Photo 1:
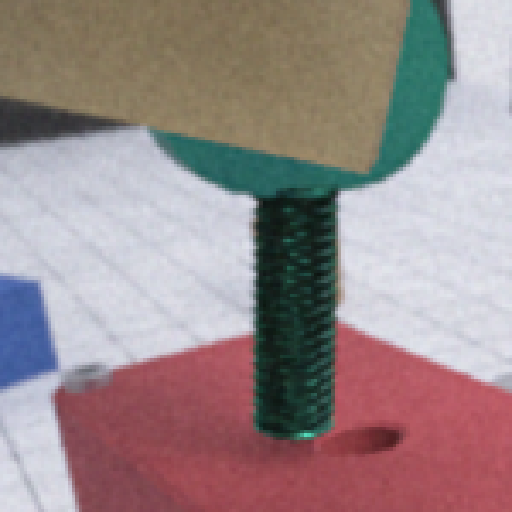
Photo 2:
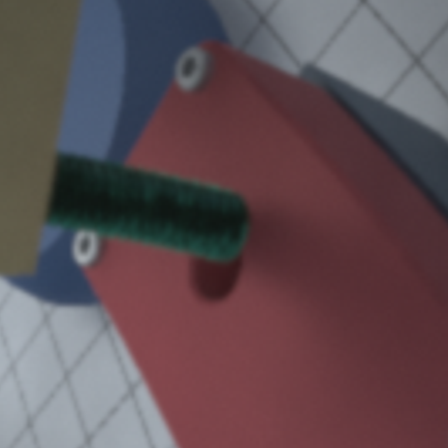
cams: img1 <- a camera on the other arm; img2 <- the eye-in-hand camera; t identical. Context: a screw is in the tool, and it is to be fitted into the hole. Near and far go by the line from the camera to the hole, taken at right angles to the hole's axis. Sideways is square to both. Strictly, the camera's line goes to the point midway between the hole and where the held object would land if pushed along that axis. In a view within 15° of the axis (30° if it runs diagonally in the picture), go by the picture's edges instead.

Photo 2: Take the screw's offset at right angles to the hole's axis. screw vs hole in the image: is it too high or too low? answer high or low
high
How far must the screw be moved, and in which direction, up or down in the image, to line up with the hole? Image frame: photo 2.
5.9 mm down
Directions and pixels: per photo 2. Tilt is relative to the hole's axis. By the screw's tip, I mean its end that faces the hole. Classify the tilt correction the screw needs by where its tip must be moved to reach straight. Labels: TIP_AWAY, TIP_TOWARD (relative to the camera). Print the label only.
TIP_AWAY
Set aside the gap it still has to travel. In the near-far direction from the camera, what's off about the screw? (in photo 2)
It's too near the camera.
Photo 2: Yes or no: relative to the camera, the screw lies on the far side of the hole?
No
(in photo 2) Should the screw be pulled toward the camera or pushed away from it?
pushed
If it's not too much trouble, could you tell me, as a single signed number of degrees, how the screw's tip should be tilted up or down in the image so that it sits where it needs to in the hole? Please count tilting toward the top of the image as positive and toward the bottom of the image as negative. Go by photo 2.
-3°
